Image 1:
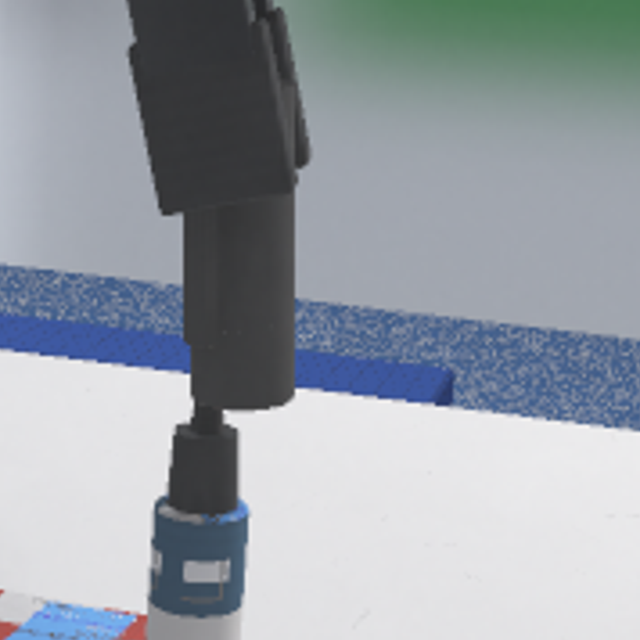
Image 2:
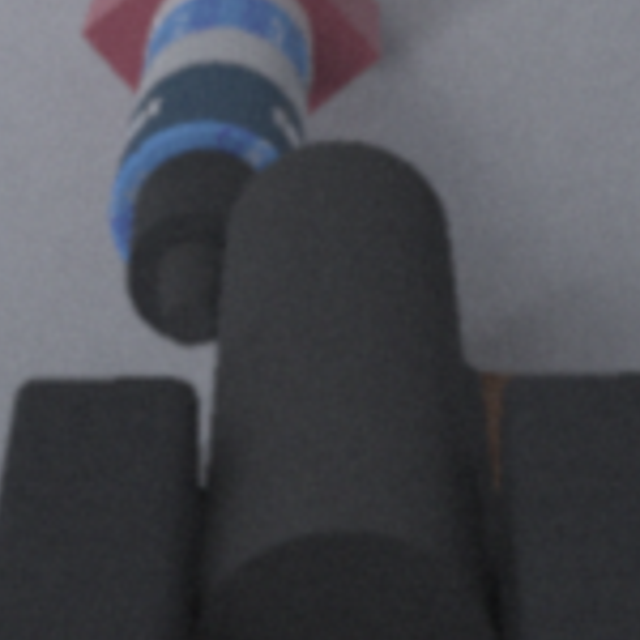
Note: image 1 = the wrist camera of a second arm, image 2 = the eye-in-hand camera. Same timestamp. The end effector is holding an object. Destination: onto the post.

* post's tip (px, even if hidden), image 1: [210, 381]
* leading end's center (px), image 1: [242, 397]
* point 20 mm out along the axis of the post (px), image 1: [218, 251]
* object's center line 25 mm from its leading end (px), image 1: [242, 229]
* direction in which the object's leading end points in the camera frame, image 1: [-0.01, 0.99, 0.13]
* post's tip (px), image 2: [189, 324]
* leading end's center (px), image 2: [338, 242]
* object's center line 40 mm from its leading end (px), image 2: [342, 593]
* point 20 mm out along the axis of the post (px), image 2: [167, 465]
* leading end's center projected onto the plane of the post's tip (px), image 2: [338, 239]
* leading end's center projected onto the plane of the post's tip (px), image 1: [242, 401]
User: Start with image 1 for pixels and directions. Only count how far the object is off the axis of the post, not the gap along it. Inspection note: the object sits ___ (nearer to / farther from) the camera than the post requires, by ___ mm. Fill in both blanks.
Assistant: Nearer to, 11 mm
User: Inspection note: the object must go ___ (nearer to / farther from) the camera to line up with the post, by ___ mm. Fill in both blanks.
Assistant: Farther from, 11 mm
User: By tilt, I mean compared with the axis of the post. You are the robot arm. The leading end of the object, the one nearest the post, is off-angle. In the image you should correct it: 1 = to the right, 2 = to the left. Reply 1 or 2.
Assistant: 2
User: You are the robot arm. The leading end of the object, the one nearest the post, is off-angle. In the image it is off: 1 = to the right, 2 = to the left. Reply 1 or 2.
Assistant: 1
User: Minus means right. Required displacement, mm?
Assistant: 5 mm
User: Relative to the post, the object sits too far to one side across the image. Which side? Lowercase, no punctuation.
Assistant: right
